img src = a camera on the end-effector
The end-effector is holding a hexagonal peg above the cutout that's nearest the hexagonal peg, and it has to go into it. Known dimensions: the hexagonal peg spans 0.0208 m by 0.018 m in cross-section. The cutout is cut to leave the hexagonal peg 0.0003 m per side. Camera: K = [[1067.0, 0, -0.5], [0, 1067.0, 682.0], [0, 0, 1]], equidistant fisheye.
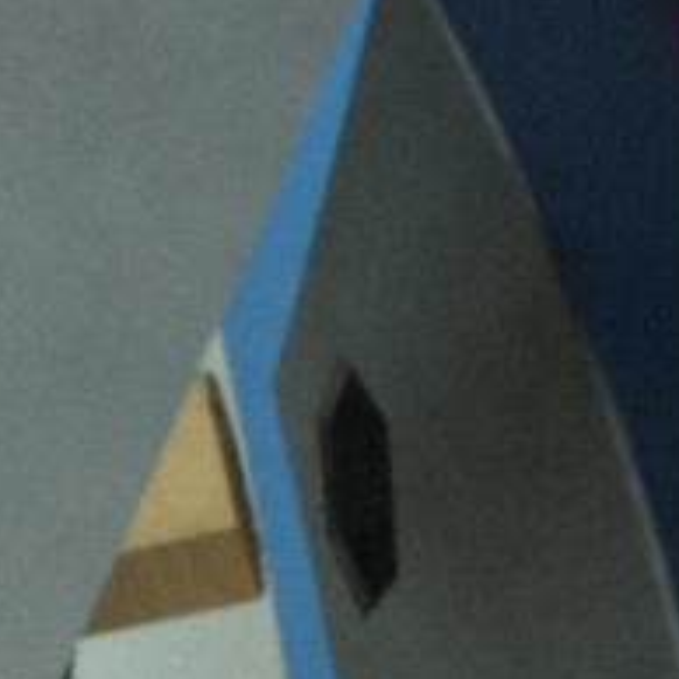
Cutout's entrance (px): [354, 487]
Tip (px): [241, 480]
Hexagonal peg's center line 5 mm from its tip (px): [185, 493]
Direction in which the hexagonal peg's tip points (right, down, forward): [0.93, -0.20, -0.31]
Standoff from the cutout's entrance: 10 mm
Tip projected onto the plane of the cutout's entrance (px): [347, 469]

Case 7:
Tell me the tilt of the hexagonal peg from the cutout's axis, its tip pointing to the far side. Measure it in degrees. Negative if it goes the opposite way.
-13.9

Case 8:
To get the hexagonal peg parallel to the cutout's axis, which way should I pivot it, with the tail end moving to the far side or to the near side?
Near side

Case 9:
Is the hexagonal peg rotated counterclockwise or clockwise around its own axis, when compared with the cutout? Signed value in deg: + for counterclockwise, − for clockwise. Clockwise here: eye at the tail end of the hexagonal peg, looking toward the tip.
18.1

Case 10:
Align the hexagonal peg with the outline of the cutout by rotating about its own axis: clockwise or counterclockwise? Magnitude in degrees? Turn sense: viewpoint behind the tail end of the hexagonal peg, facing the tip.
18.1° clockwise
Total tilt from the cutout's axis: 15.3°
